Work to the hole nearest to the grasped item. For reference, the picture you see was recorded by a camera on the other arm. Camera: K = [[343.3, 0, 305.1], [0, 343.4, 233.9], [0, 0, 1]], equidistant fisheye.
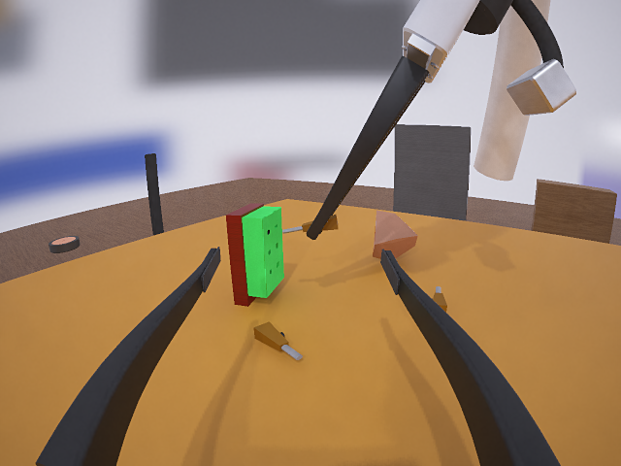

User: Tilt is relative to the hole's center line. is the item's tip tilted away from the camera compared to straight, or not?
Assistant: no
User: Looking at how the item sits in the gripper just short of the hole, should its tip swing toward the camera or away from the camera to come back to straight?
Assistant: Its tip should swing 7° away from the camera.
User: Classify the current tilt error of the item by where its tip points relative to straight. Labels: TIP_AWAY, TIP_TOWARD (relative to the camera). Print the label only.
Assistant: TIP_TOWARD
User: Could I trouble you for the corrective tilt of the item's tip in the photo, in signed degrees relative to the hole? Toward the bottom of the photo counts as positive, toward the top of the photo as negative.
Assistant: -14°
